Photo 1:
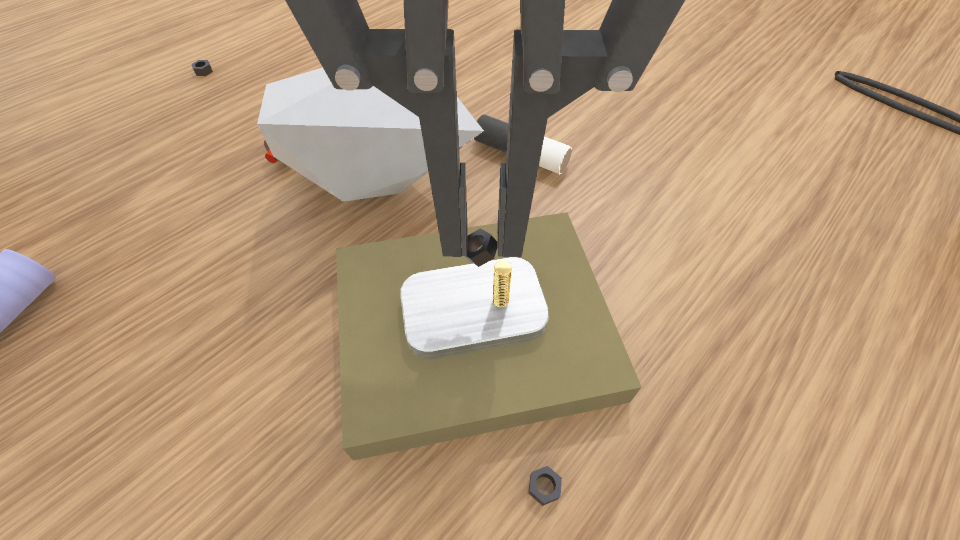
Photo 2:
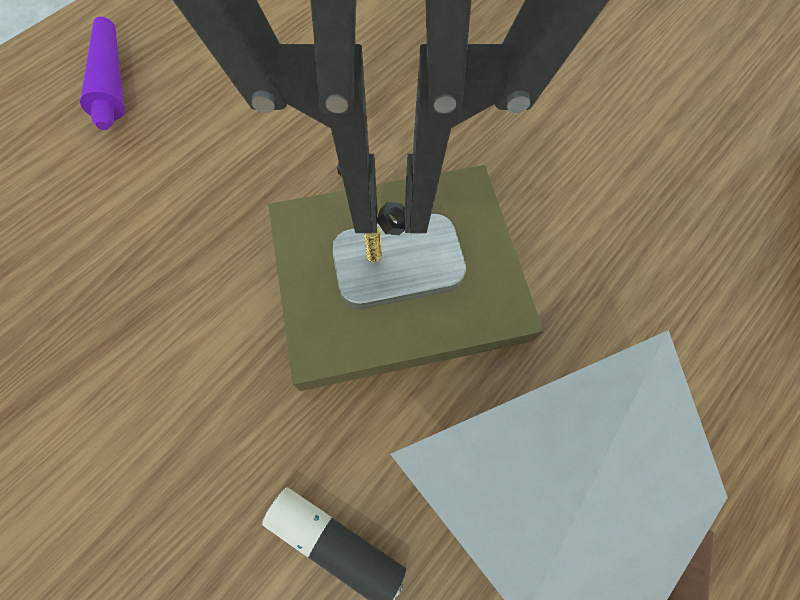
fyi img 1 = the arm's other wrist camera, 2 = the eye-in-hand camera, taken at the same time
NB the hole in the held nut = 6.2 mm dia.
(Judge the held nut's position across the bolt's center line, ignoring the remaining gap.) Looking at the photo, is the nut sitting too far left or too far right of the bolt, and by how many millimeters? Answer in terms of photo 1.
Too far left, 6 mm
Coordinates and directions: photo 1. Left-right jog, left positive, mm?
-6 mm
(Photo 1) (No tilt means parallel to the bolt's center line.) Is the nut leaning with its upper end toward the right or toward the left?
Its upper end is leaning toward the left.
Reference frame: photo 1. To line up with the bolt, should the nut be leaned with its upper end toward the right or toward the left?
Its upper end should be leaned toward the right.
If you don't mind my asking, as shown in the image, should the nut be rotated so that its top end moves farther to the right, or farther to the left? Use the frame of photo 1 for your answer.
Its top end should move 31° farther to the right.
